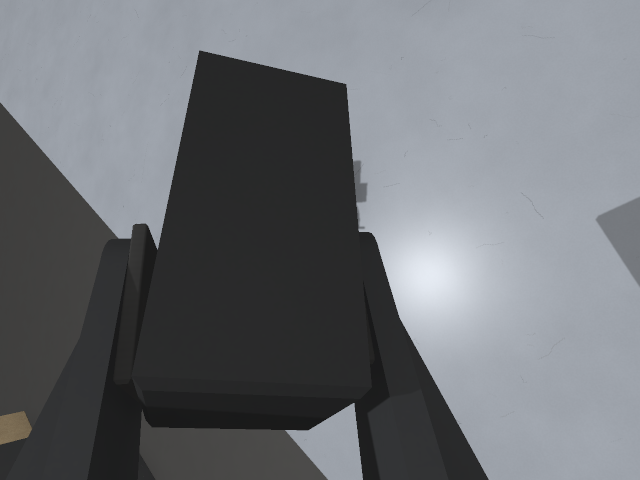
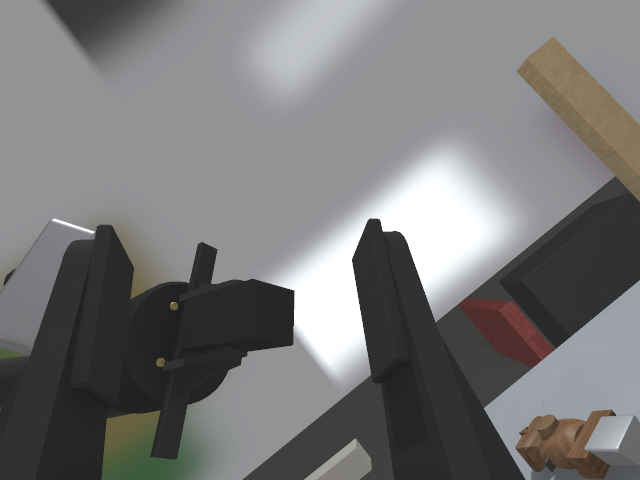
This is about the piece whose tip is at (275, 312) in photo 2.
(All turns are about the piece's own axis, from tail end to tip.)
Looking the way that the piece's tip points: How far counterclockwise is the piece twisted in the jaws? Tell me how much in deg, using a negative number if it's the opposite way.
-9
